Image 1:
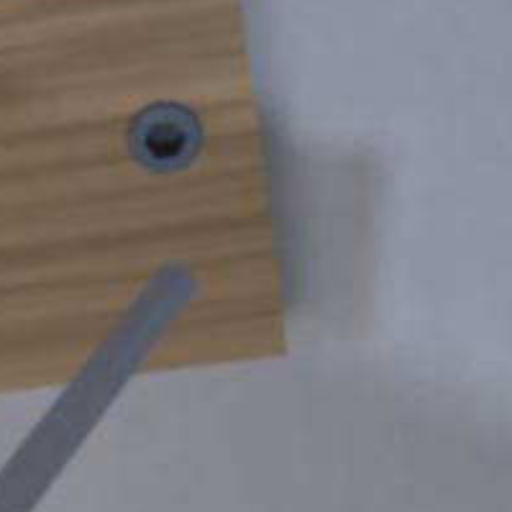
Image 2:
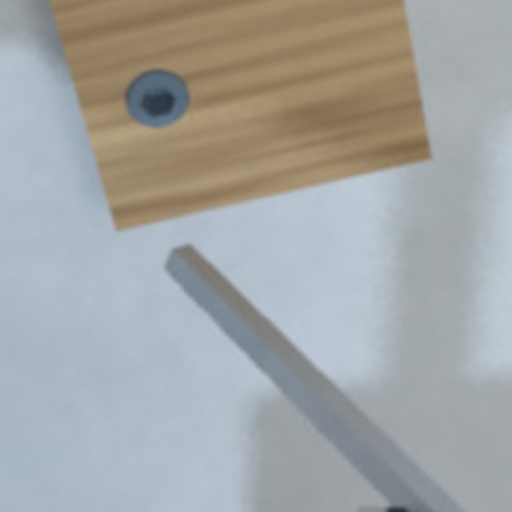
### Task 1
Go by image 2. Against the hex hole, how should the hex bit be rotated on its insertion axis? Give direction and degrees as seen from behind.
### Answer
Anticlockwise 11°
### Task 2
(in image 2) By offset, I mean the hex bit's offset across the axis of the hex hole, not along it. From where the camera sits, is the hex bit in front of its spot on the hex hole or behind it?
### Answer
in front
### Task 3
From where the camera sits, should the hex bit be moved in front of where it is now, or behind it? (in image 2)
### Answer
behind
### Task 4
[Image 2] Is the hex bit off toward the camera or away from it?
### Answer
toward
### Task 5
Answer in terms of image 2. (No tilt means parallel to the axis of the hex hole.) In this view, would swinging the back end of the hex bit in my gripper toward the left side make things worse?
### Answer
No
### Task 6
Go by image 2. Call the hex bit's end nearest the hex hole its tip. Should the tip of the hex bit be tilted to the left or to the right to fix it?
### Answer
The tip should be tilted to the right.
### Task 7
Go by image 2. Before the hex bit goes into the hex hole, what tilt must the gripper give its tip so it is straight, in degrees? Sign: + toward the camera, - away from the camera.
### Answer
+3°
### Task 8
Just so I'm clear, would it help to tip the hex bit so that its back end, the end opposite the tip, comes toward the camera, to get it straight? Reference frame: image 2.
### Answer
No
